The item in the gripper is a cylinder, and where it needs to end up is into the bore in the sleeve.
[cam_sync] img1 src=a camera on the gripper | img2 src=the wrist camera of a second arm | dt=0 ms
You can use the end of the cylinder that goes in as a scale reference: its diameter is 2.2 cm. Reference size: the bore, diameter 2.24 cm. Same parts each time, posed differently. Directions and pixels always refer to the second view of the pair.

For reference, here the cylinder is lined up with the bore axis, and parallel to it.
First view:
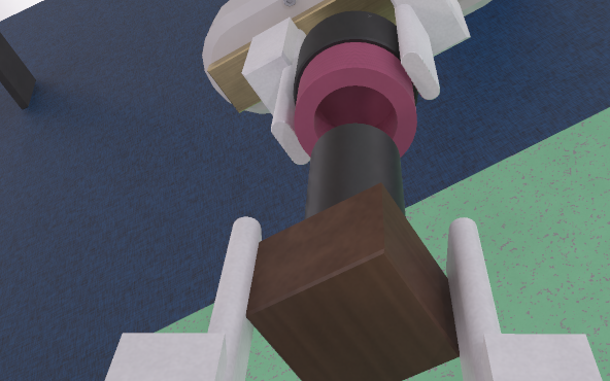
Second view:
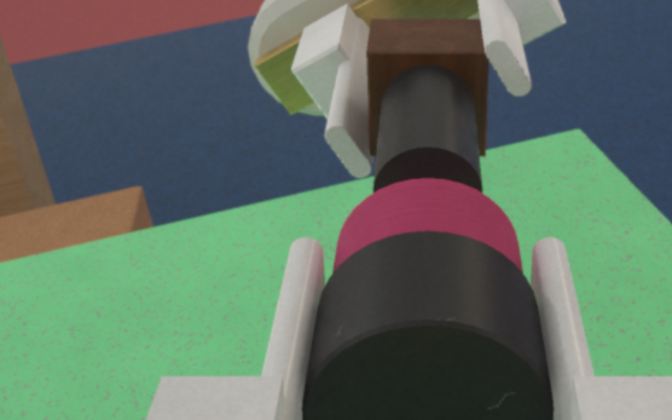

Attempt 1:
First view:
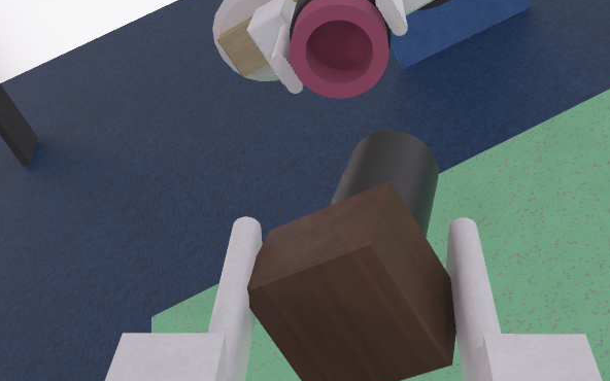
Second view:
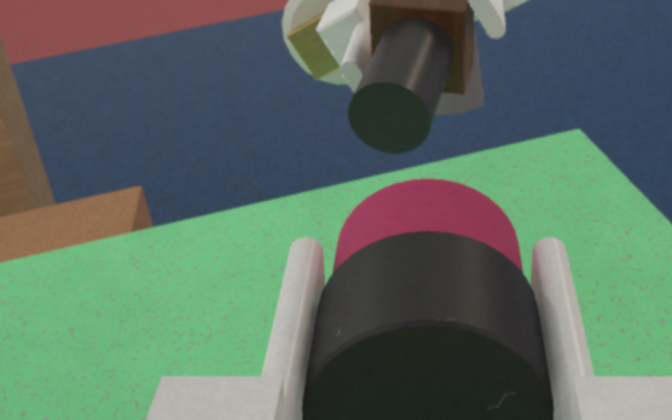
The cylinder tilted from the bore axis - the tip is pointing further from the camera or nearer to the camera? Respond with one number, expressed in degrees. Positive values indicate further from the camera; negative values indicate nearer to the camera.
5
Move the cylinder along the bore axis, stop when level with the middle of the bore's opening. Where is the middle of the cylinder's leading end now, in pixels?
[373, 309]

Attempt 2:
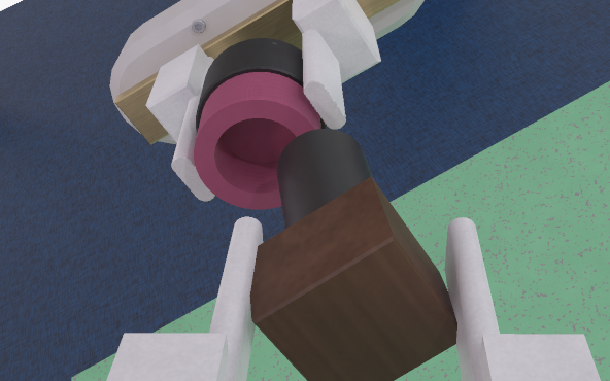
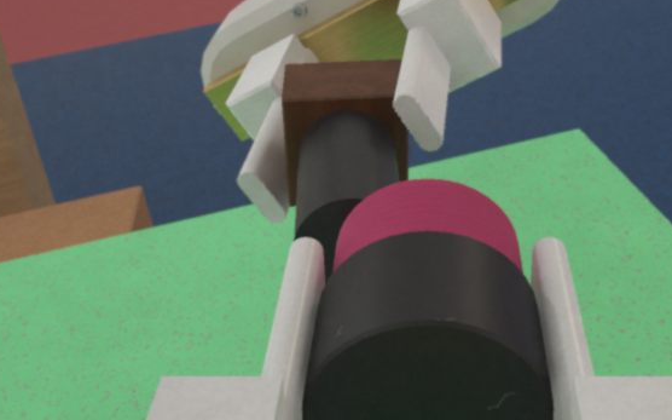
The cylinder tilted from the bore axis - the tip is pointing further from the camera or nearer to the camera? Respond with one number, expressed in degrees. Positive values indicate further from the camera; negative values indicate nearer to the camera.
-2
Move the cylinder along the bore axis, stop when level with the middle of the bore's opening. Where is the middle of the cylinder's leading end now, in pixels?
[346, 283]

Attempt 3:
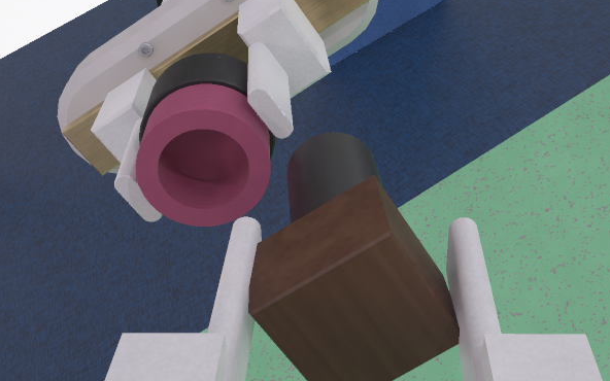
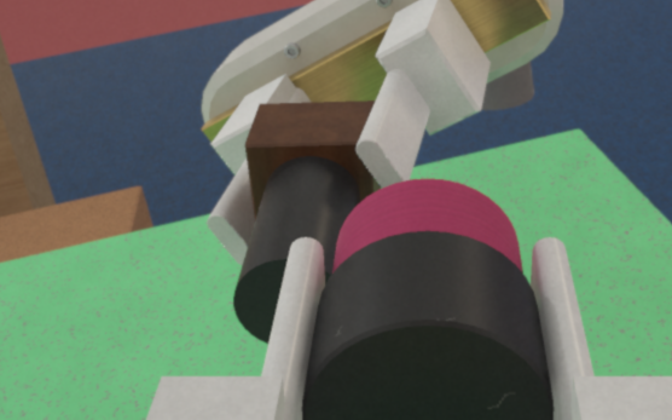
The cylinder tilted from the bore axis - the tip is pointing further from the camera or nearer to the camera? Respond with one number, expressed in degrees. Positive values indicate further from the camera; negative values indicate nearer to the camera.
0
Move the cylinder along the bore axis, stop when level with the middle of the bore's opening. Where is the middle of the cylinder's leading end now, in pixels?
[285, 327]

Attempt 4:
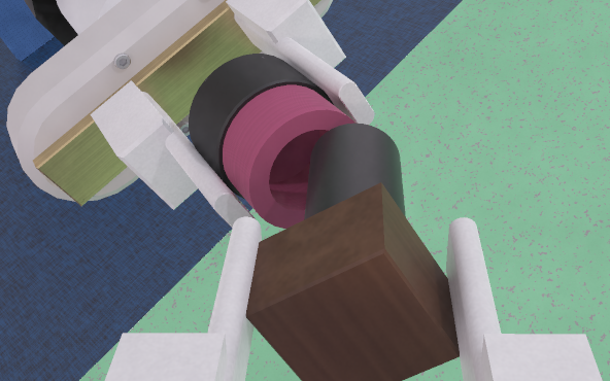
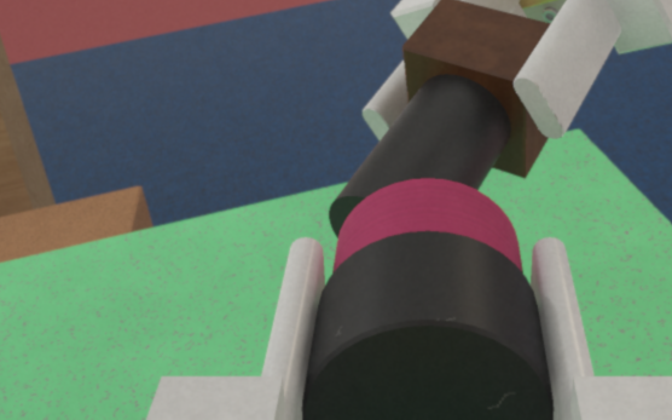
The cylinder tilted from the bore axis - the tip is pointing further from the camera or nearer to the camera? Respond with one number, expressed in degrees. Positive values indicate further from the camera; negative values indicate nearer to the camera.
18
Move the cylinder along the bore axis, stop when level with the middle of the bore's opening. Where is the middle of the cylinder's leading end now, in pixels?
[376, 263]
